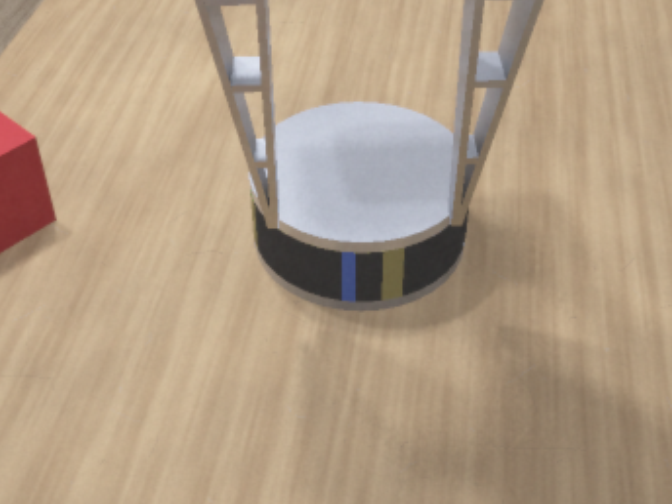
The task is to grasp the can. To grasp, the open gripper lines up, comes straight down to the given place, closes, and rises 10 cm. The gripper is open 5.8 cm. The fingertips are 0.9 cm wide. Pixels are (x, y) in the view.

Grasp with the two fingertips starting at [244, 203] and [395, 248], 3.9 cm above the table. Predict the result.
The fingers miss it, and close on air.
